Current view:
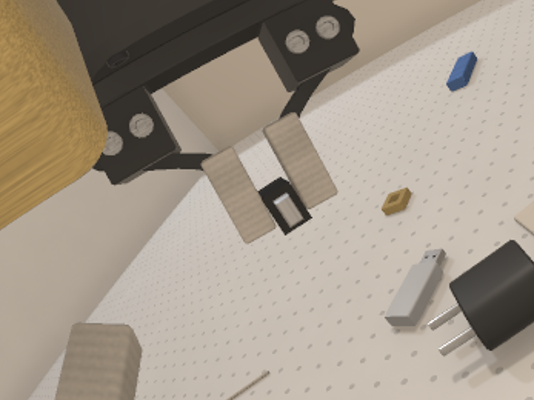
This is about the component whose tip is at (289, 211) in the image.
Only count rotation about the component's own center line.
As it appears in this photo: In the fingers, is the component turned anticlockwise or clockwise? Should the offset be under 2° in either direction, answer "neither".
Anticlockwise
